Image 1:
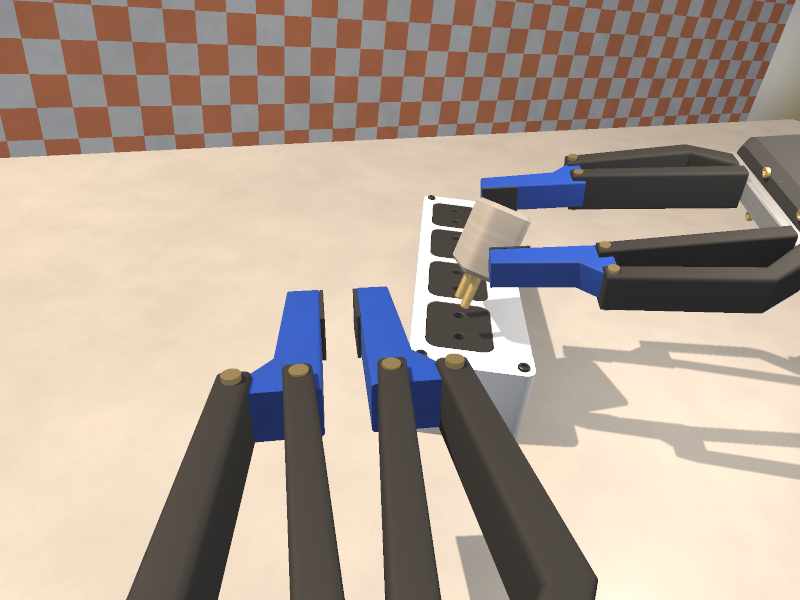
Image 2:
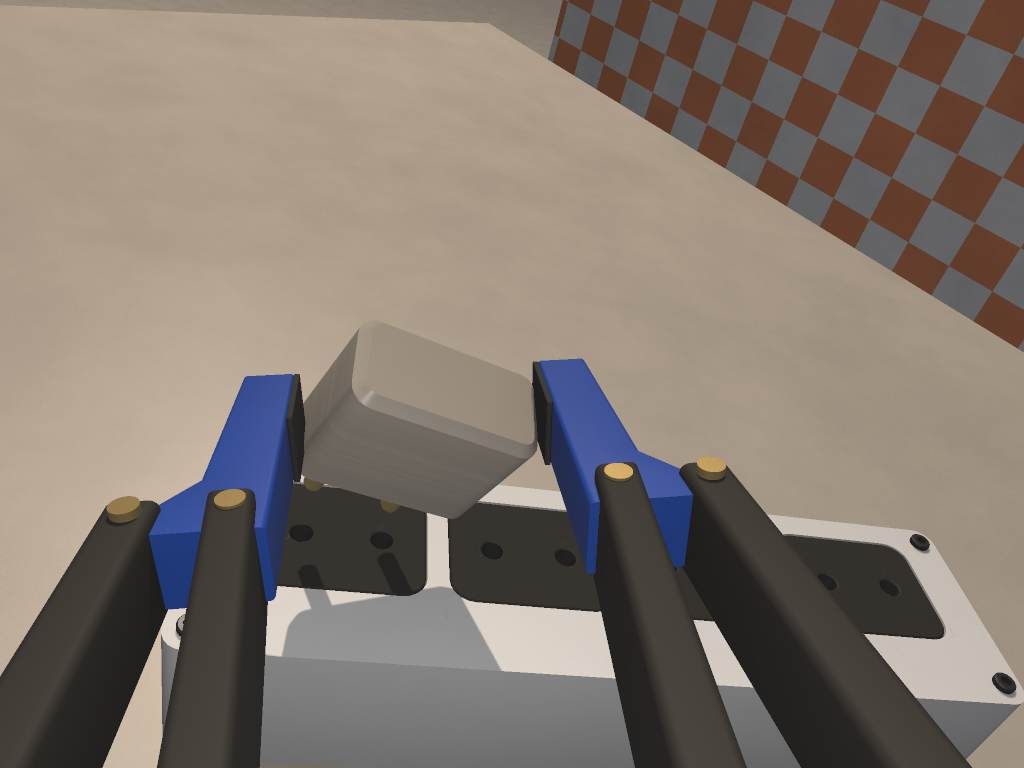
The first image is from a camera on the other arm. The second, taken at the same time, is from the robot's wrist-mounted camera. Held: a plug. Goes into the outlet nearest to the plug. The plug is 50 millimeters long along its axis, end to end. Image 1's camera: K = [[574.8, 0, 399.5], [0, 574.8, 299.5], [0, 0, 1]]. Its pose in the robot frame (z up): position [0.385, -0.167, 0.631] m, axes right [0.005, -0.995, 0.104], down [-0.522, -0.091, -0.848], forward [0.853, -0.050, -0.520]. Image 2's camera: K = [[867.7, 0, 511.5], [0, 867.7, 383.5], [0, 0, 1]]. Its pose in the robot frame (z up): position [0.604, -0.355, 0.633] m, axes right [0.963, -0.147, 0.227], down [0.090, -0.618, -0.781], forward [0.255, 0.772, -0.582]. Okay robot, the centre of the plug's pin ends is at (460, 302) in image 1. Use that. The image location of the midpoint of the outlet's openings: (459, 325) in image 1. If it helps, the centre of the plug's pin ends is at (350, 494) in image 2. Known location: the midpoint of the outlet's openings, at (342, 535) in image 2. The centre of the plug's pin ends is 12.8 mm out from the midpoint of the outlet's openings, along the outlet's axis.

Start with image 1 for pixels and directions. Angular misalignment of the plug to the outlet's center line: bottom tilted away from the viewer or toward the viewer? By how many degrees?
Toward, 20 degrees

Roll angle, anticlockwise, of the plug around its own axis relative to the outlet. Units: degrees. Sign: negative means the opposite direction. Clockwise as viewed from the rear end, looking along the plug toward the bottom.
2

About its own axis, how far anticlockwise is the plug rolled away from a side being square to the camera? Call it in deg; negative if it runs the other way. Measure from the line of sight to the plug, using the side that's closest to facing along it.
13

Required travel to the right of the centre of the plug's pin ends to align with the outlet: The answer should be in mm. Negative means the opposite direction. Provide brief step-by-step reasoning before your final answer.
Bottom at (460, 302), outlet at (459, 325)
Gap along the axis ≈ 12.8 mm
Pushed straight in, it lands at (456, 324)
Its miss has a component of 2.6 px to the left
Scale that way ≈ 2.03 px/mm
Offset = 2.6 / 2.03 = 1.3 mm
So: 1.3
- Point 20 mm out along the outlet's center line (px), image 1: (465, 290)
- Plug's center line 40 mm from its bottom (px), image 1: (495, 226)
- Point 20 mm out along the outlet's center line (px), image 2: (352, 475)
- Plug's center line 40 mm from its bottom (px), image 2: (431, 409)
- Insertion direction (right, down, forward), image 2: [-0.23, 0.78, 0.58]
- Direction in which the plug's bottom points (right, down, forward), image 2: [-0.53, 0.51, 0.68]
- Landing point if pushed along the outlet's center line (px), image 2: (344, 532)
